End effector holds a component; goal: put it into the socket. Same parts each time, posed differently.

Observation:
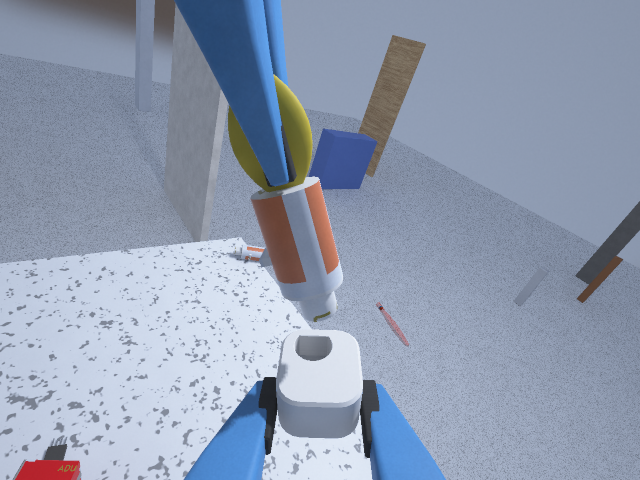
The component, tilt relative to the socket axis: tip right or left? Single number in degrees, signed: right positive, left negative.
15
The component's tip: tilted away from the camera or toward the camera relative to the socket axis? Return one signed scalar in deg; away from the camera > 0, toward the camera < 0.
-10
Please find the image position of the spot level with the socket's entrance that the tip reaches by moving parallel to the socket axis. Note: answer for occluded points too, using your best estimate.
(319, 348)

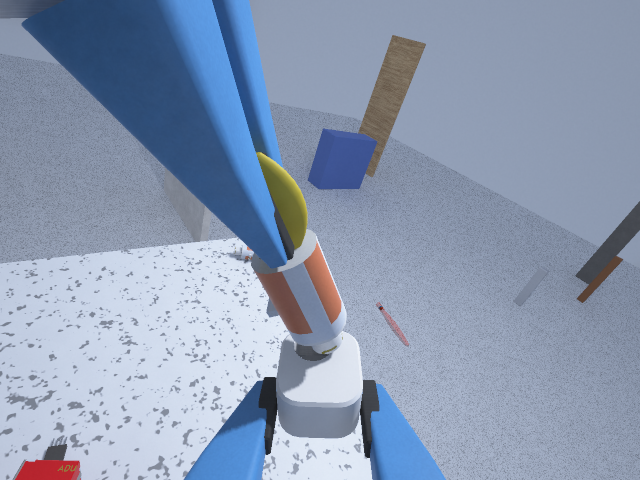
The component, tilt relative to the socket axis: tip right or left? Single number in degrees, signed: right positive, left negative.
19
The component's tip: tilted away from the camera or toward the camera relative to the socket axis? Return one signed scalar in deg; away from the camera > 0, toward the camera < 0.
4
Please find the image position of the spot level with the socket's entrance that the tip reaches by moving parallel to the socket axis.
(327, 344)

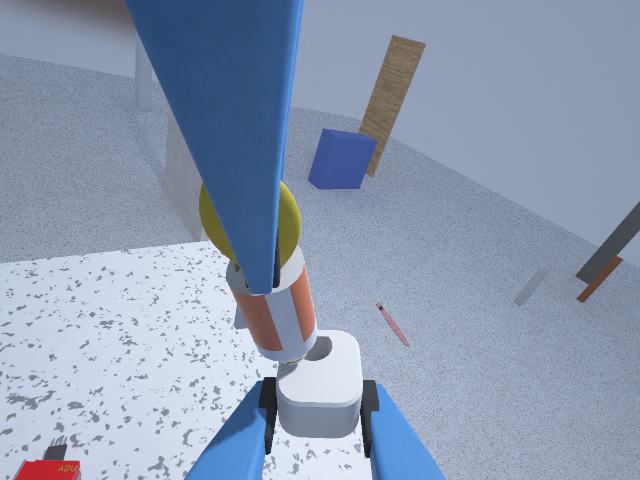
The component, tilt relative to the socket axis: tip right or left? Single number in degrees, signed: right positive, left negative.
7
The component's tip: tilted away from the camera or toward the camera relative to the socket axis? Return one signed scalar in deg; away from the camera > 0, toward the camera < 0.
11
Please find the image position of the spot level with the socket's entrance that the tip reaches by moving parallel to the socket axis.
(291, 355)

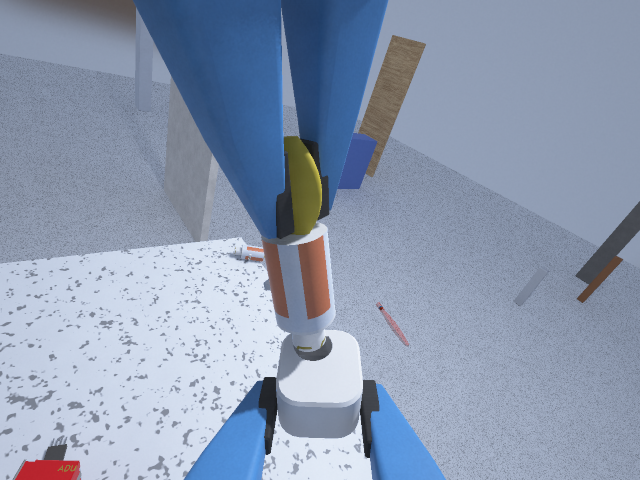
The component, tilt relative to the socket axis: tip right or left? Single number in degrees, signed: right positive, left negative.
6
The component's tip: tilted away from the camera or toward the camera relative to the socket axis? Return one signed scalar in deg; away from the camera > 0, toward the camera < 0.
-9
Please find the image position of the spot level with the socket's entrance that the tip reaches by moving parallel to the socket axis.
(309, 343)

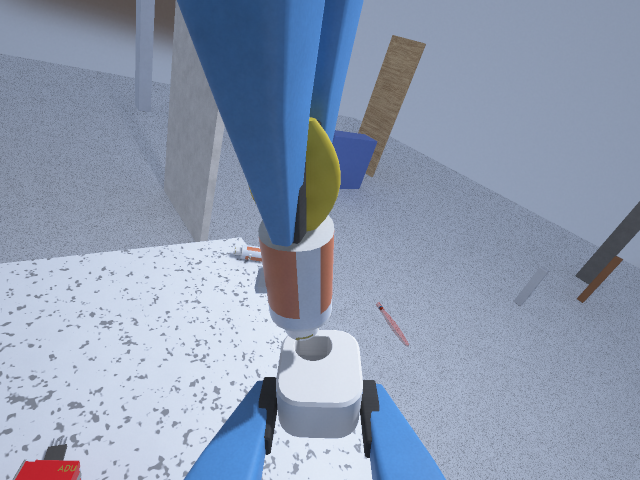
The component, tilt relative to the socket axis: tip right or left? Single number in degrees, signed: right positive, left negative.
1
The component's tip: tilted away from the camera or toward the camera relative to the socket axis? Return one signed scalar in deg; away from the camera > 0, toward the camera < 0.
7
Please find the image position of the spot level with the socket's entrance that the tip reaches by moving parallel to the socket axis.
(302, 345)
